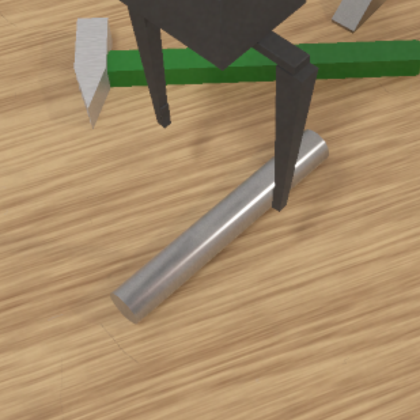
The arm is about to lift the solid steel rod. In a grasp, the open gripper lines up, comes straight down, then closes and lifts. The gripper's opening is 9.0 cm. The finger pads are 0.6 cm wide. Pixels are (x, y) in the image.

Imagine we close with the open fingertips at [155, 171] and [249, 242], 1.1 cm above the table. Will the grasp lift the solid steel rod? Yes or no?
Yes
